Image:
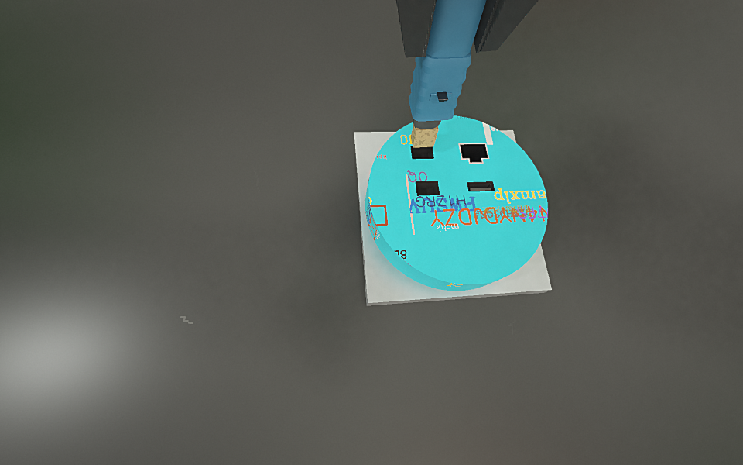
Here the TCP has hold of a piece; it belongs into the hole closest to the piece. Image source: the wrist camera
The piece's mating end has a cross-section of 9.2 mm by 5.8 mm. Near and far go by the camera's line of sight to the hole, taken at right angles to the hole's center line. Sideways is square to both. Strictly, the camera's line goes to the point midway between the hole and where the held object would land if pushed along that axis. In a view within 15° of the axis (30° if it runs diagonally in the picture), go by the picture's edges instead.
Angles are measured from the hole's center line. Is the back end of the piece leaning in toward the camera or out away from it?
away

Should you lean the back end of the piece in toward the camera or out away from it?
toward

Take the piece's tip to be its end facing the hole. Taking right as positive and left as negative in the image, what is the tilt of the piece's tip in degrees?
7°

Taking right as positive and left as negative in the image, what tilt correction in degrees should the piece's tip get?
-7°

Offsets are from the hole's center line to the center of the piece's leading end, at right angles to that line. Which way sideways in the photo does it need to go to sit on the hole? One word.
right

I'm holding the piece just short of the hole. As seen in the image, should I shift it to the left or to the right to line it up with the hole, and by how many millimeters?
To the right, 1.9 mm

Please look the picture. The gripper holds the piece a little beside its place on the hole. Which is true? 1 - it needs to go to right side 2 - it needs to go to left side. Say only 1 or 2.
1
